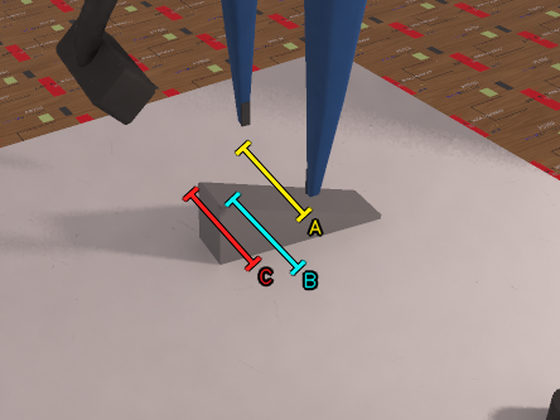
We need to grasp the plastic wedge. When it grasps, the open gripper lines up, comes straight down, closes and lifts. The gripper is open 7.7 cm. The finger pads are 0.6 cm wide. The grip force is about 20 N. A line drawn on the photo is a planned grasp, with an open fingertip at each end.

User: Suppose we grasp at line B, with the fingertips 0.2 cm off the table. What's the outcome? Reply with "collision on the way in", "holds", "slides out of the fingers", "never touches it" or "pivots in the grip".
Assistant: holds
